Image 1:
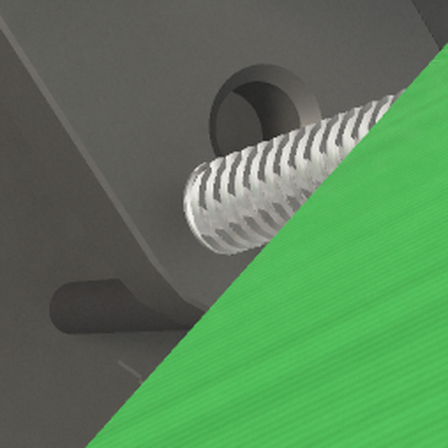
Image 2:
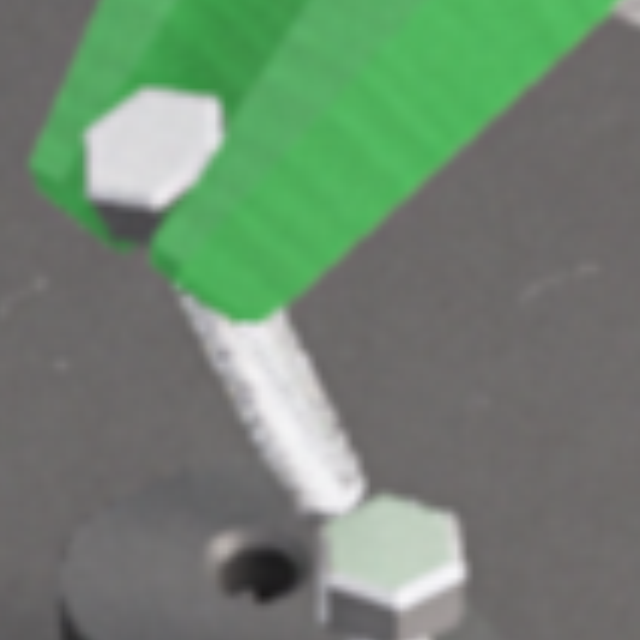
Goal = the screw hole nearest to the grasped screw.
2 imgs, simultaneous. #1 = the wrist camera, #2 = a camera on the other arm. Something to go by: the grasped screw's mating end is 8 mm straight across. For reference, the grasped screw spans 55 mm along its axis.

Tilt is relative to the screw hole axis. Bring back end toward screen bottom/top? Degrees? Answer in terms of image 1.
Toward screen bottom, 8.2°
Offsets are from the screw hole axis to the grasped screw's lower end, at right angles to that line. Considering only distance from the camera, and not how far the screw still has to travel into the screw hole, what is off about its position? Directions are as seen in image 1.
It is too close to the camera
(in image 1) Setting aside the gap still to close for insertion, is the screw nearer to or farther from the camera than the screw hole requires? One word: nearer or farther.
nearer
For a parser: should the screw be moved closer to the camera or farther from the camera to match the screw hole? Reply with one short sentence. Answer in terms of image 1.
It should be moved farther from the camera.
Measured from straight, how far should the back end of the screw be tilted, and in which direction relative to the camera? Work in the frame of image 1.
18.3°, toward the camera
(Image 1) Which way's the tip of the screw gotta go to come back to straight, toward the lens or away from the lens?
Away
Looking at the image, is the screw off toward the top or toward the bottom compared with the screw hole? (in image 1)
It's off toward the bottom of the image.
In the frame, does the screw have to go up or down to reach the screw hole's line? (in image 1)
It has to go up in the frame.
